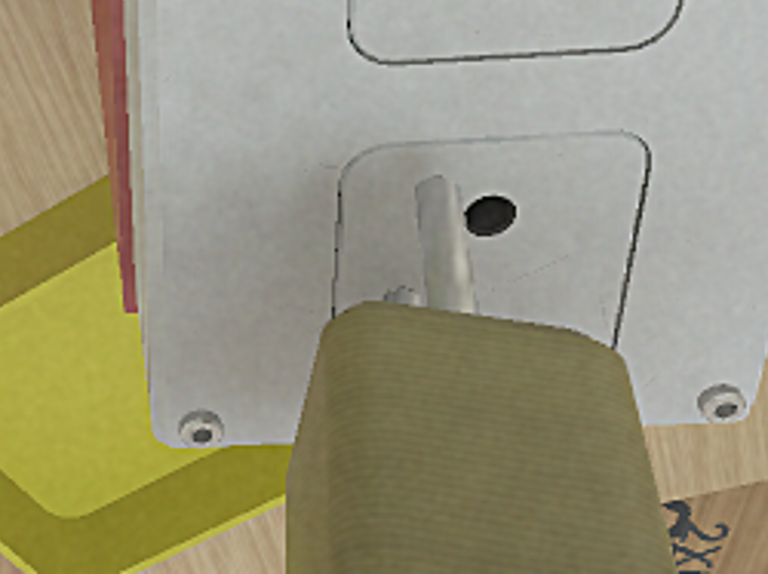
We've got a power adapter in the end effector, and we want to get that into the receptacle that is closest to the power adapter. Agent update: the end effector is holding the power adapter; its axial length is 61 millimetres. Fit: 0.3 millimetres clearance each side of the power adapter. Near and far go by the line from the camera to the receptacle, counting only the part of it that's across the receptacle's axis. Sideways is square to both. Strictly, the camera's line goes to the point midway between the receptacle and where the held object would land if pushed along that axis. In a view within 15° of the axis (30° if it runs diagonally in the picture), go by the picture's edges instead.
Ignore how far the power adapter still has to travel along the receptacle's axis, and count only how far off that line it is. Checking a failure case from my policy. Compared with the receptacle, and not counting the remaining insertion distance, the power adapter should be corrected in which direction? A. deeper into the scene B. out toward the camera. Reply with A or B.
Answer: A

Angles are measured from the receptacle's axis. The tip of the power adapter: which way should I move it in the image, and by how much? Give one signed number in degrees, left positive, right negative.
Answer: 15°

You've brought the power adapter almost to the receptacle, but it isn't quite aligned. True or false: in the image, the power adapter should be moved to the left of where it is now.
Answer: False

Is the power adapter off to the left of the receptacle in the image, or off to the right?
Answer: It's off to the left.

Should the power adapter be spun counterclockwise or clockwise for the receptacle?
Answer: Counterclockwise

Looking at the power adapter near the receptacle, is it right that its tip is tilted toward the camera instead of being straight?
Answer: Yes
